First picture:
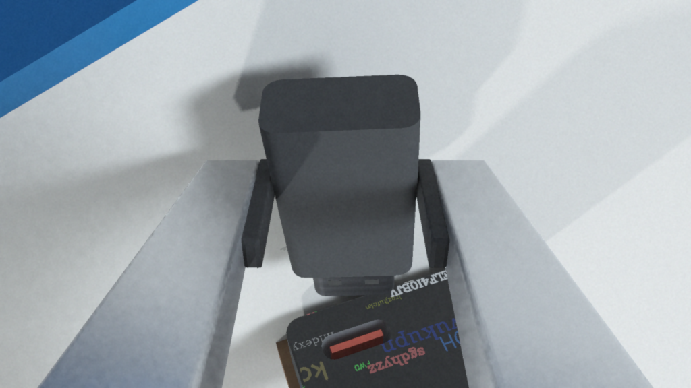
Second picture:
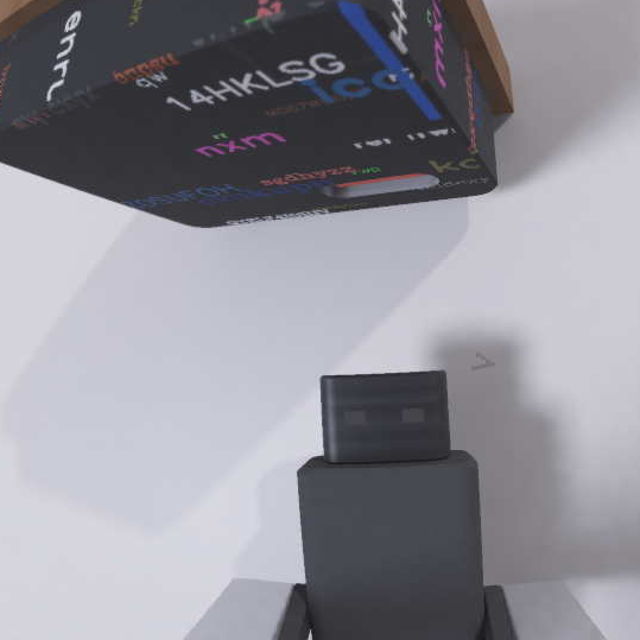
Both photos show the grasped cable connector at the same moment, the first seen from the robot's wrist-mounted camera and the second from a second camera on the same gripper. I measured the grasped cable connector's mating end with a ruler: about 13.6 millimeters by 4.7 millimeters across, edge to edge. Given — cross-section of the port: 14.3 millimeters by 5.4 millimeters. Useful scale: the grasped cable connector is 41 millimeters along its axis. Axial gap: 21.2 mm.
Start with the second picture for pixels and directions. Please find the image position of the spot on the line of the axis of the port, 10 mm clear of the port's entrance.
[379, 272]

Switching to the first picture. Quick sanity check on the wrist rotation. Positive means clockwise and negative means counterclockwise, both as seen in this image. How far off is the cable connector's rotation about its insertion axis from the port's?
19.7°

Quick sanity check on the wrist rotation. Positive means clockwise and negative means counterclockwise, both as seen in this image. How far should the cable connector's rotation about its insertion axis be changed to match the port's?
-19.7°

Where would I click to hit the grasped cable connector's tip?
[354, 284]

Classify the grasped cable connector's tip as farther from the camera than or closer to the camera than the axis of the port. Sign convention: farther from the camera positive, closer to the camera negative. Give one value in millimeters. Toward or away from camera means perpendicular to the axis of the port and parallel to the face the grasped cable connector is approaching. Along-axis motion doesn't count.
-1

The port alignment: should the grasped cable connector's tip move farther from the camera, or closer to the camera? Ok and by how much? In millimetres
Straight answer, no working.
1 mm farther

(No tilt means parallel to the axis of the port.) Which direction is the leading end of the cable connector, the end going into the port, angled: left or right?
right

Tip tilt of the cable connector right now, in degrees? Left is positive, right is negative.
-1.7°

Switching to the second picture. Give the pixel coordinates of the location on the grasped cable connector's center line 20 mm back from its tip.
[393, 548]

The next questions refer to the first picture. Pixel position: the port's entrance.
[356, 339]

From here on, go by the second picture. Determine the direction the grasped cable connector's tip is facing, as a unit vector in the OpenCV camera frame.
[-0.05, -0.96, 0.28]

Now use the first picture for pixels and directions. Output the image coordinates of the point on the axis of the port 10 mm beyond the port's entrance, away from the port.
[356, 313]

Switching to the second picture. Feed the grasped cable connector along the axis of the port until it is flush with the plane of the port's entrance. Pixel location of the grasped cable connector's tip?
[379, 184]

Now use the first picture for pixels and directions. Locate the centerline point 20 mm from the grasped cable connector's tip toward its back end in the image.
[348, 212]

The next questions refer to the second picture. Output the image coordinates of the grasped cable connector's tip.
[382, 373]

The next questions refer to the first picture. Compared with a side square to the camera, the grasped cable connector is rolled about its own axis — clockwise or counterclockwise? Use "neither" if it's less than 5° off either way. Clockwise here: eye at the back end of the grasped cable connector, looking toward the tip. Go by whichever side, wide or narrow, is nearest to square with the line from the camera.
neither

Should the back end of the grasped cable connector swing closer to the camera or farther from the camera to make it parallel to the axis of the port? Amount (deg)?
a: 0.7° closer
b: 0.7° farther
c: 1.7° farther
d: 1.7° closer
c

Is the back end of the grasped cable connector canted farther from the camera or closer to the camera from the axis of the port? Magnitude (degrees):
1.7° closer

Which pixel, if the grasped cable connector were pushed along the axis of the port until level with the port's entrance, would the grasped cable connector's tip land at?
[355, 342]

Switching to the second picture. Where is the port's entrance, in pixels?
[378, 186]

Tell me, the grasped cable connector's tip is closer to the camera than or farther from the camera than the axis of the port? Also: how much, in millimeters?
1 mm closer

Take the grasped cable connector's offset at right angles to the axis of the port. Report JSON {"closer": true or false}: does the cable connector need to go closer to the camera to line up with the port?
{"closer": false}
